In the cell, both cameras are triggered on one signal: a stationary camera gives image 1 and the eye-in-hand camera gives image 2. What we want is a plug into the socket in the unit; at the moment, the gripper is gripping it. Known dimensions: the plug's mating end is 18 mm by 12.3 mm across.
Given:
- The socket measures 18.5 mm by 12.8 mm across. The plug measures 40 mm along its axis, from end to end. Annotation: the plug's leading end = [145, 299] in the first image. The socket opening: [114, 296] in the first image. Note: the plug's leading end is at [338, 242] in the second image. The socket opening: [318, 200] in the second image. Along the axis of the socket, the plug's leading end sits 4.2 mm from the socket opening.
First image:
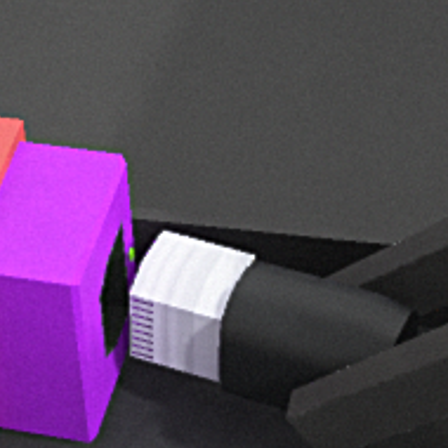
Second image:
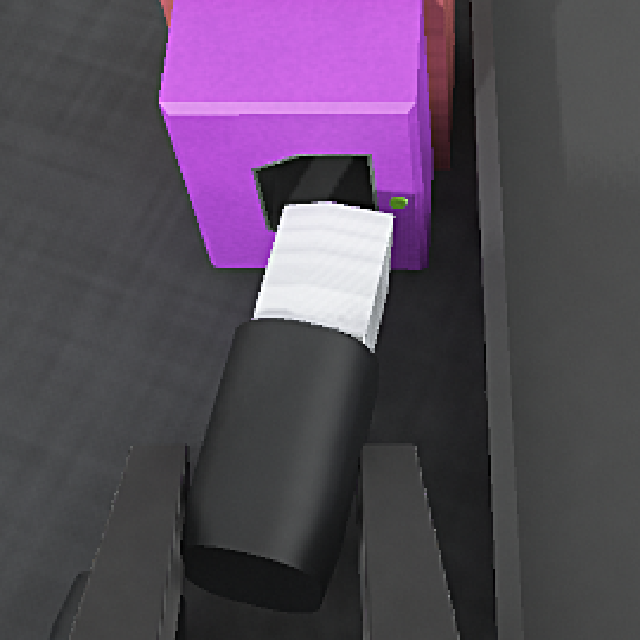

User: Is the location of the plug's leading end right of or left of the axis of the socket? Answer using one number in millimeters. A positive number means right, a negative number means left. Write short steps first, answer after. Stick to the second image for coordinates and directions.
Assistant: Tip at [338, 242], socket at [318, 200]
Gap along the axis ≈ 4.2 mm
Pushed straight in, it lands at [340, 211]
Its miss has a component of 23.1 px right
Scale that way ≈ 8.66 px/mm
Offset = 23.1 / 8.66 = 2.7 mm
Final answer: 2.7
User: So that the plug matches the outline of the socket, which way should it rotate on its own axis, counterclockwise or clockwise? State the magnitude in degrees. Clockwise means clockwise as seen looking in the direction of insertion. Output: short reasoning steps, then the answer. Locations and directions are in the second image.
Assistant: Across its tip, its midline runs from [286, 231] to [391, 253]
Matched to the socket, that would run from [286, 234] to [391, 250]
So it's rolled about 6° clockwise
Final answer: 6° counterclockwise
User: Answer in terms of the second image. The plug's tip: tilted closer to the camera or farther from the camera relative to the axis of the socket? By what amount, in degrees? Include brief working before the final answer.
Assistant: If it were straight, the plug would be seen about 60° from end-on
It's seen about 62° from end-on
Its rear end leans 62 - 60 = 2° farther from the camera, so its tip points closer to the camera
Final answer: 2° closer
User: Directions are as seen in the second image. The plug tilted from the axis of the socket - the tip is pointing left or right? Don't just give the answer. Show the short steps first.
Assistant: Tip at [338, 242]
30 mm back along its center line: [275, 486]
If it were straight, that would be at [320, 491]
The difference has a component of 45.8 px left
At about 9.56 px/mm, that's 45.8 / 9.56 = 4.8 mm
Its rear end leans asin(4.8 / 30) = 9° that way, so its tip points right
Final answer: Right
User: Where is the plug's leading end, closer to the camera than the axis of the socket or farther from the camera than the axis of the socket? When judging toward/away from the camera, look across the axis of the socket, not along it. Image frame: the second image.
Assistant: Farther
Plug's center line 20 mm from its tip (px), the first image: [268, 334]
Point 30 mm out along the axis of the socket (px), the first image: [310, 326]
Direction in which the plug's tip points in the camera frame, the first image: [-0.88, -0.28, 0.40]
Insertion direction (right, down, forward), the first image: [-0.94, -0.16, 0.31]
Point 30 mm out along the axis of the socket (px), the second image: [298, 444]
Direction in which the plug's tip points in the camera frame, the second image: [0.23, -0.85, 0.48]
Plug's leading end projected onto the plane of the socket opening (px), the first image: [119, 295]
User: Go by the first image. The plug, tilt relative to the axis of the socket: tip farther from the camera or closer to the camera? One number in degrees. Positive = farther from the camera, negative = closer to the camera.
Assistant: 6
